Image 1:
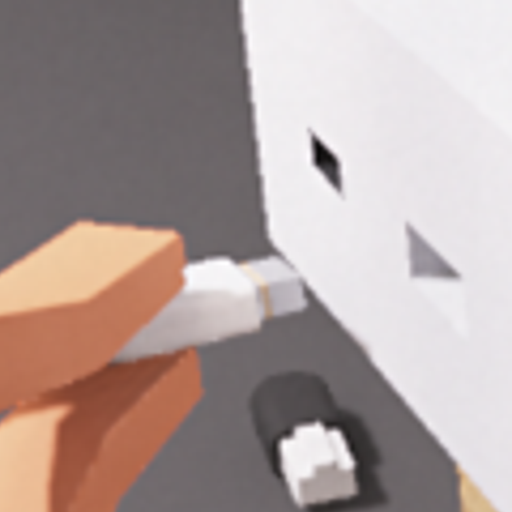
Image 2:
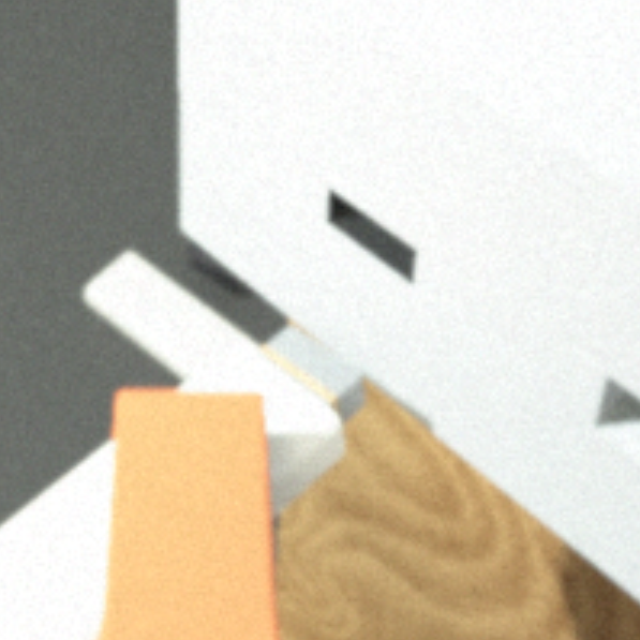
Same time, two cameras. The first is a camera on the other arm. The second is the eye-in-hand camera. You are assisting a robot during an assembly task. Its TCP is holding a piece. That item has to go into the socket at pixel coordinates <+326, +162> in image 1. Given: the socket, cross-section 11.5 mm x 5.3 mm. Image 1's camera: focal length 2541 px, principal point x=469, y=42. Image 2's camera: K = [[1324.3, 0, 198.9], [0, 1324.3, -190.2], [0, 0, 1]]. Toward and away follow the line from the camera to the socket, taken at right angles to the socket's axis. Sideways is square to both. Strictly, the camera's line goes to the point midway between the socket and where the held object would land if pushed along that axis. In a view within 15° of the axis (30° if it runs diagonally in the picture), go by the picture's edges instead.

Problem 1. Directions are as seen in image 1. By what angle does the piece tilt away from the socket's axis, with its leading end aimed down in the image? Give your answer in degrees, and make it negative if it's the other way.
1
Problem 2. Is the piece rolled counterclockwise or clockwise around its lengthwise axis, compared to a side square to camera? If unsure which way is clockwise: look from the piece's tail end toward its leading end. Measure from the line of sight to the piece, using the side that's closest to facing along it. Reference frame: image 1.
clockwise
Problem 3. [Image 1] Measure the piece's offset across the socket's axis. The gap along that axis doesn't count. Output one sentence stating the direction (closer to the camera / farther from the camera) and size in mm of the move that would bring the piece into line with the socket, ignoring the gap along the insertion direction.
Move it 5.4 mm closer to the camera.
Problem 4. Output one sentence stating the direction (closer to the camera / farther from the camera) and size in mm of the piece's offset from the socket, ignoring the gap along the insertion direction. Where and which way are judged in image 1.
The piece is 5.4 mm farther from the camera.
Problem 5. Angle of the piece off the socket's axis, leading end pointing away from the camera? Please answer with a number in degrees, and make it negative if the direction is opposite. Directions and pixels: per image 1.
-2
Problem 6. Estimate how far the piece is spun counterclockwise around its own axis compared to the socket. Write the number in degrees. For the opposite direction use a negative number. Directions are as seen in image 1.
11
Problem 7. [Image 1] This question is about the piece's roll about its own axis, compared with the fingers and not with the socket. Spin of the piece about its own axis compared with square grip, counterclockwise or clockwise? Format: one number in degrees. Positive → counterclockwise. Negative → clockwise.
11
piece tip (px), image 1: x=291, y=282
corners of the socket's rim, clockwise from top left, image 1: x=307, y=125, x=340, y=159, x=345, y=201, x=312, y=166
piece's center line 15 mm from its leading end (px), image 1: x=166, y=311
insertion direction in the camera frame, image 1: [0.92, -0.21, 0.33]
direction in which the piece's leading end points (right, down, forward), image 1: [0.93, -0.19, 0.30]
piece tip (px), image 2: x=329, y=362
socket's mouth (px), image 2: x=370, y=235
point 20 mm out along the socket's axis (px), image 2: x=229, y=355
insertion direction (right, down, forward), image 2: [0.72, -0.35, 0.60]
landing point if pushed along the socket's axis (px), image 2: x=365, y=328
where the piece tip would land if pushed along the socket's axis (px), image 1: x=339, y=270
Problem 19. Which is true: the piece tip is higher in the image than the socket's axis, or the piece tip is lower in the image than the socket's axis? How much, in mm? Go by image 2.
lower, 6.5 mm
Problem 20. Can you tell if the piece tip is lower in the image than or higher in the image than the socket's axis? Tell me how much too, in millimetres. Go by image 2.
lower, 6.5 mm
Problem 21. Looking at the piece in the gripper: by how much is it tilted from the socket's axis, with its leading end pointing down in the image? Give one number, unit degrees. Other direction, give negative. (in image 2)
2
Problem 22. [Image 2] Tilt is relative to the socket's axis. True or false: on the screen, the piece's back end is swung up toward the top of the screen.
True
